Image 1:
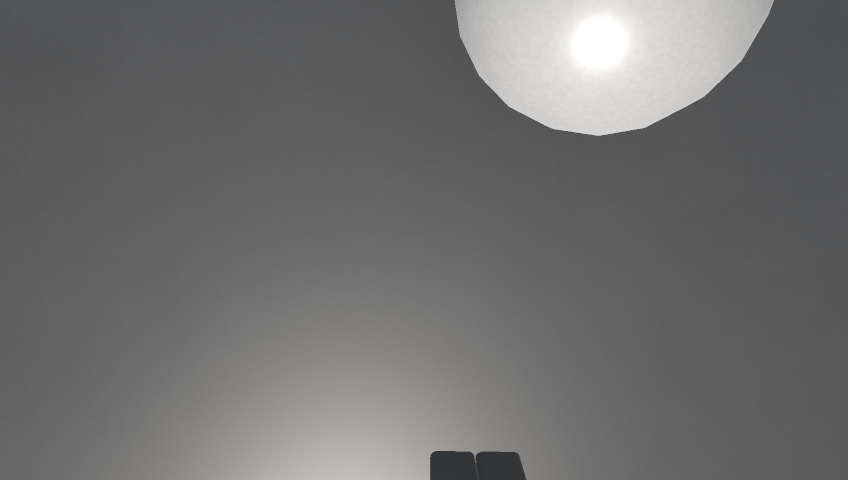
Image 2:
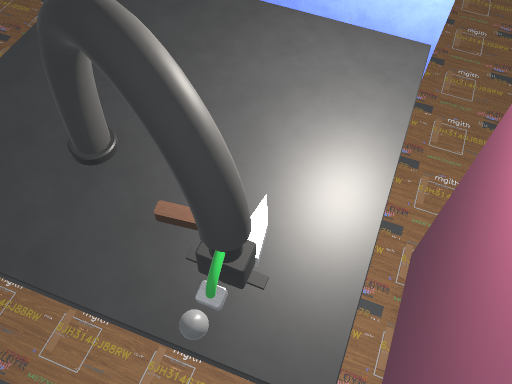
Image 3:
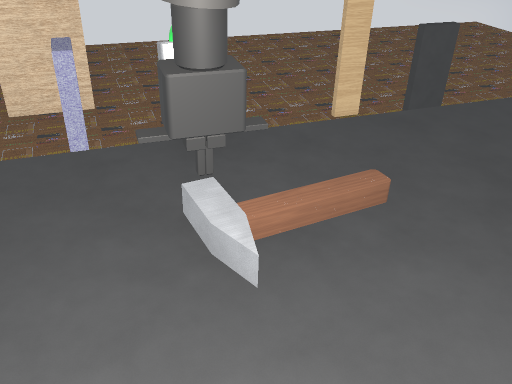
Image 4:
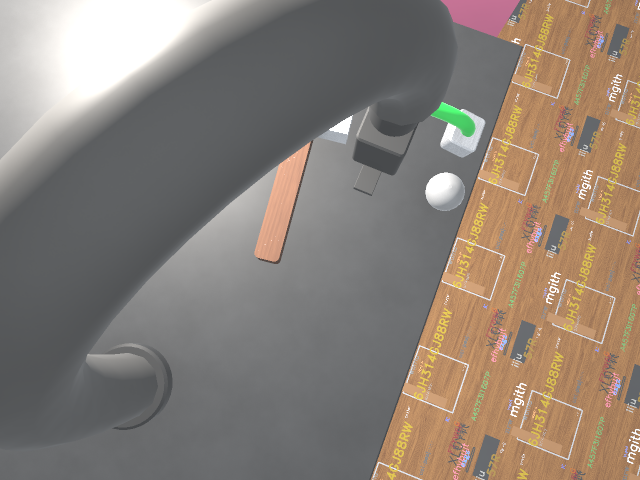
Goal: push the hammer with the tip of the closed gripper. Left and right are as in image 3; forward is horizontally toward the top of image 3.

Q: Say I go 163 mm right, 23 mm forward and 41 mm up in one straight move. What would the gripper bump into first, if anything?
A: Nothing
